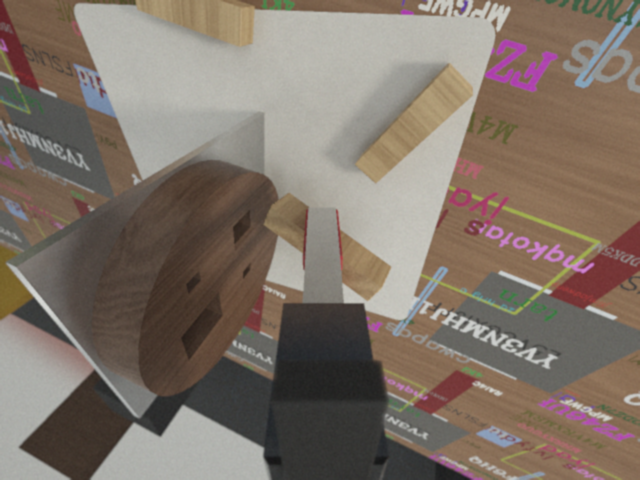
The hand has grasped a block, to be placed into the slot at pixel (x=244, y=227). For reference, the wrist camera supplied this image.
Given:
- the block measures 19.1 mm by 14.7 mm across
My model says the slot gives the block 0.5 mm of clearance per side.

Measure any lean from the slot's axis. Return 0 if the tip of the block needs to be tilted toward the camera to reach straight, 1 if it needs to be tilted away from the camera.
1
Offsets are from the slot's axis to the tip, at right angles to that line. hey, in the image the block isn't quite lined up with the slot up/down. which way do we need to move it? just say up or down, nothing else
down
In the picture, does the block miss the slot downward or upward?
It misses upward in the picture.
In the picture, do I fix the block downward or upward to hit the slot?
Fix it downward in the picture.
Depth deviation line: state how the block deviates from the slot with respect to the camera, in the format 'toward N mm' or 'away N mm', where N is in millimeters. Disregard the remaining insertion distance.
toward 10.8 mm
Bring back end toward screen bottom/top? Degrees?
Toward screen top, 16°
